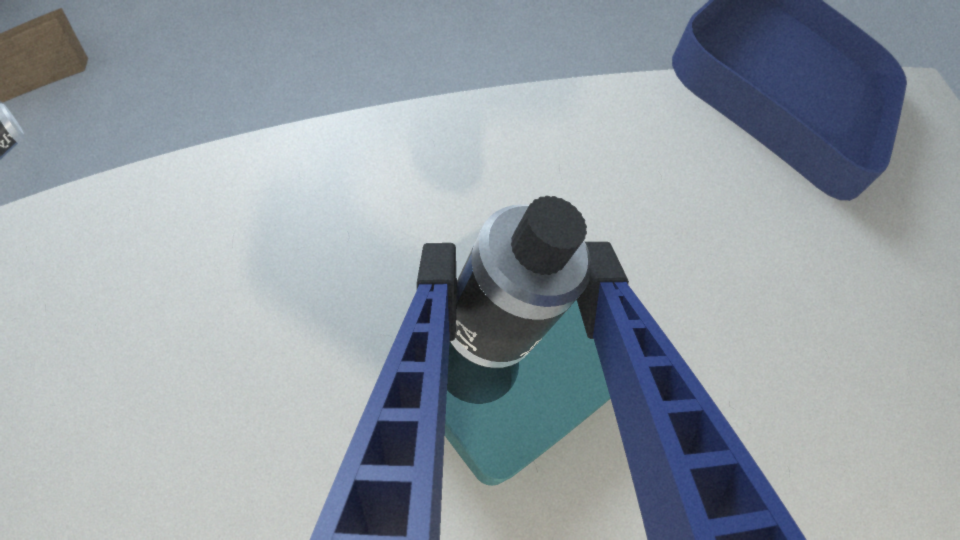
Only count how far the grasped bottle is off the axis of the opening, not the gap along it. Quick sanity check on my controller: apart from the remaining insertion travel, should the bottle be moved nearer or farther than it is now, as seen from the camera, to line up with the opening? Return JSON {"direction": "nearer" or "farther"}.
{"direction": "nearer"}

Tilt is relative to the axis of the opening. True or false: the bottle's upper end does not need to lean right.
true

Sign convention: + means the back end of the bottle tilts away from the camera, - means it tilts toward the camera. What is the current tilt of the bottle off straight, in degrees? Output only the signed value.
+8

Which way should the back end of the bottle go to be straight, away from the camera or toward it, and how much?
Toward the camera, 8 degrees.

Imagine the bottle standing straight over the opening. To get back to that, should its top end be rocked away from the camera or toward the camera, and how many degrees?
Toward the camera, 8 degrees.
